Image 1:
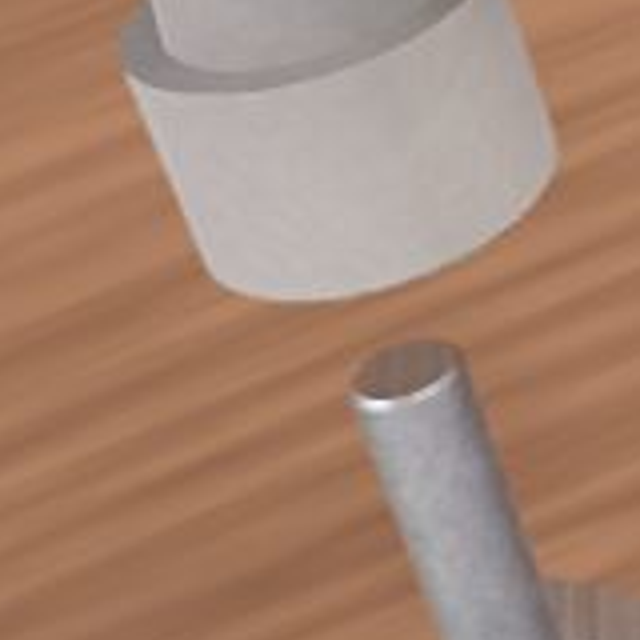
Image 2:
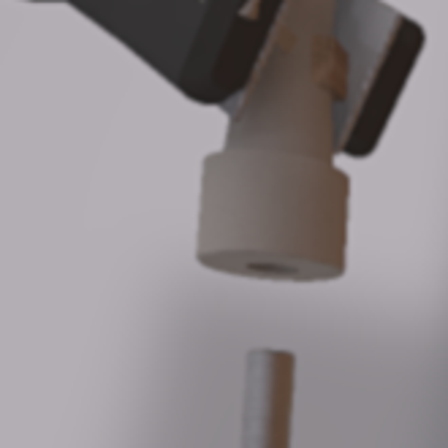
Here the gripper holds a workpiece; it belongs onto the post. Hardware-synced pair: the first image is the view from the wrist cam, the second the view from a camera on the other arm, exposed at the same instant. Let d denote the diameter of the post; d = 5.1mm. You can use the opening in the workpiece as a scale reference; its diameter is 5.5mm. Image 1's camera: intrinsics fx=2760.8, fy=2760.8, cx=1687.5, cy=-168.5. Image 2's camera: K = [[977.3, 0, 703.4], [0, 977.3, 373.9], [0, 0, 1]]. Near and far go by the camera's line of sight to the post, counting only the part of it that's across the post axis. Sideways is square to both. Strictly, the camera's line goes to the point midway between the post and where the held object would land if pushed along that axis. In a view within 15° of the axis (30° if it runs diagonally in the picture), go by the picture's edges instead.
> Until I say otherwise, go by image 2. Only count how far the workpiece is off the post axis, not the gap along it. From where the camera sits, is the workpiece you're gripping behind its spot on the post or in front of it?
In front
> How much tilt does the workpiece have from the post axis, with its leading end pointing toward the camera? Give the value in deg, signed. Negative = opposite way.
+1
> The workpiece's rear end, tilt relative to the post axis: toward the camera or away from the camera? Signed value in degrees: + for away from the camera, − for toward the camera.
+1
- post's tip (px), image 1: (404, 368)
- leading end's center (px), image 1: (385, 199)
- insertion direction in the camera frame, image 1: [0.06, 0.88, 0.48]
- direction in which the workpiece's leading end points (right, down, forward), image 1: [0.08, 0.87, 0.48]
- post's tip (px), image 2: (271, 351)
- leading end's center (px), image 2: (272, 268)
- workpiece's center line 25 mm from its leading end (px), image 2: (286, 53)
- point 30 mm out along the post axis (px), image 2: (287, 92)
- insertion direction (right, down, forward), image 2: [-0.02, 1.00, -0.09]
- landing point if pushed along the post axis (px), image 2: (267, 349)
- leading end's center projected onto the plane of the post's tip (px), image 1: (440, 356)
